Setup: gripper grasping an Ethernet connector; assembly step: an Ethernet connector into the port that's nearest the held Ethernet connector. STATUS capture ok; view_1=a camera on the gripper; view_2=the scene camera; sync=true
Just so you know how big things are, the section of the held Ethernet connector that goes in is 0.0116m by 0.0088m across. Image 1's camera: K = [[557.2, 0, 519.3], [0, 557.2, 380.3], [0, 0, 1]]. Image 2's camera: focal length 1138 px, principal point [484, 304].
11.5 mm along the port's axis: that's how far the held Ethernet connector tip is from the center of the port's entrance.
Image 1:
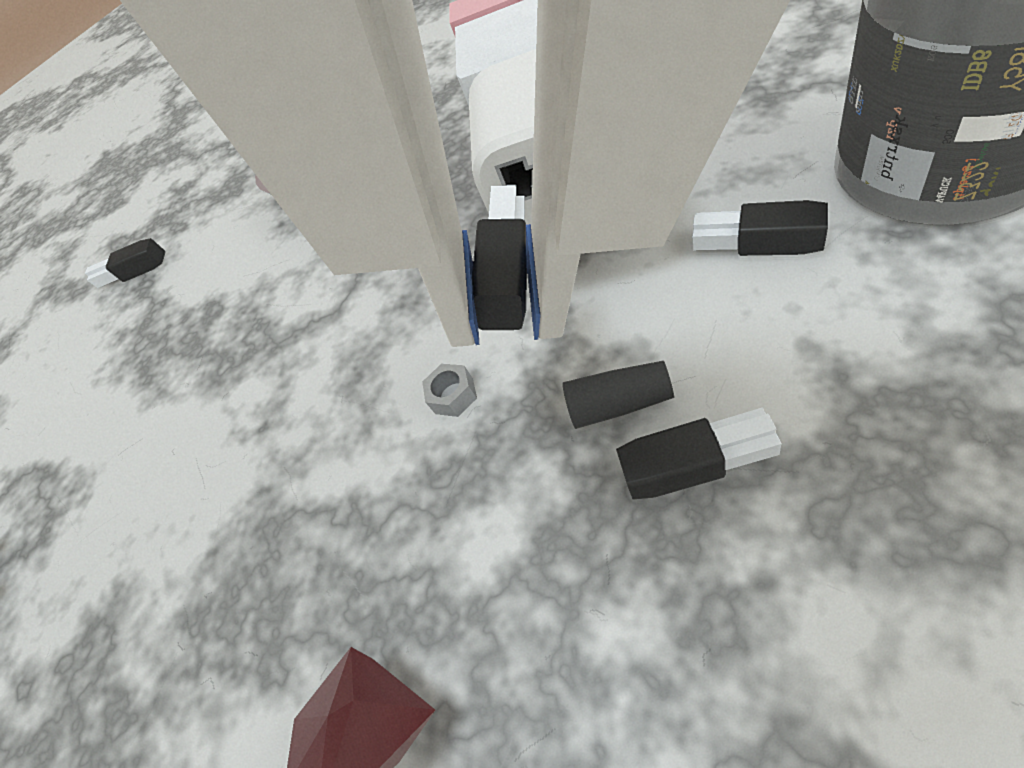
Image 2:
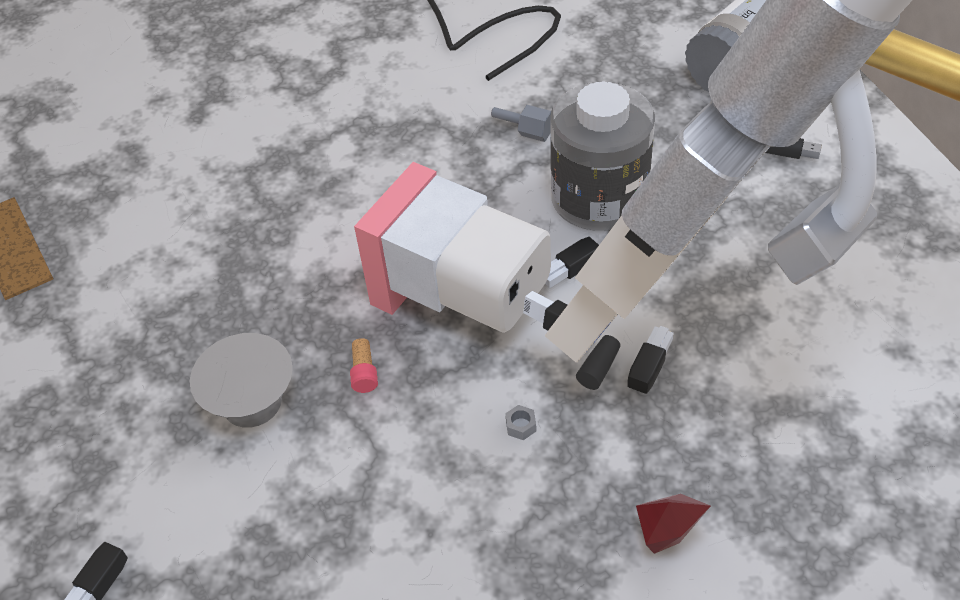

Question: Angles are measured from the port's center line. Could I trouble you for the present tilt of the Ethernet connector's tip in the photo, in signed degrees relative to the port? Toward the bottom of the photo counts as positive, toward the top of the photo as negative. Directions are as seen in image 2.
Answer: -3°

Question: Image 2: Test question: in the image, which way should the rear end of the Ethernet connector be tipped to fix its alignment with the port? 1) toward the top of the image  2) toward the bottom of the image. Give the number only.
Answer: 1
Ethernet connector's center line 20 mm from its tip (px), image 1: [502, 252]

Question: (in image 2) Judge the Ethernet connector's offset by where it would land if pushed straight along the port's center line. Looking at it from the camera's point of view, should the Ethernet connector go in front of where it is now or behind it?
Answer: behind
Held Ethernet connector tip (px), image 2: [527, 301]
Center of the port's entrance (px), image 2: [513, 291]
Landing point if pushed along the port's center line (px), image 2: [509, 293]

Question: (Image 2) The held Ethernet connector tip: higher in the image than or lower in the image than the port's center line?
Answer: Lower

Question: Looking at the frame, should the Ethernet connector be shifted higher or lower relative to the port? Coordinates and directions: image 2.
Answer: Higher
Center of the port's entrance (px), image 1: [517, 181]
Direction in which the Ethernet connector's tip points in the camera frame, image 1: [0.02, -0.81, 0.58]

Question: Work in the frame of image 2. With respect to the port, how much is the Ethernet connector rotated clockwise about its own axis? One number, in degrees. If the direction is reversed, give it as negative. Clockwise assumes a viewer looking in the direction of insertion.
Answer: 15

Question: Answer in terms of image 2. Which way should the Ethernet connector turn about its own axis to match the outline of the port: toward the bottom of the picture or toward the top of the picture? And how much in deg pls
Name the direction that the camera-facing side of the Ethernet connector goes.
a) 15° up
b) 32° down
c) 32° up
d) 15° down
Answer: d
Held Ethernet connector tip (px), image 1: [504, 203]
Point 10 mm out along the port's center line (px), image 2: [528, 298]

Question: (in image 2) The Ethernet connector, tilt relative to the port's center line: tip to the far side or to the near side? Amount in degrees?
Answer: 4° to the far side

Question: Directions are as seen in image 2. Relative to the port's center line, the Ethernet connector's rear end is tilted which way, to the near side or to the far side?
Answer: Near side
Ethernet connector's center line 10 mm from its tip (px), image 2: [542, 309]
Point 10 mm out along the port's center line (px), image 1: [519, 203]
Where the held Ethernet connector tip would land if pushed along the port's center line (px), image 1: [502, 178]
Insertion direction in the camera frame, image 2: [-0.85, -0.39, 0.36]
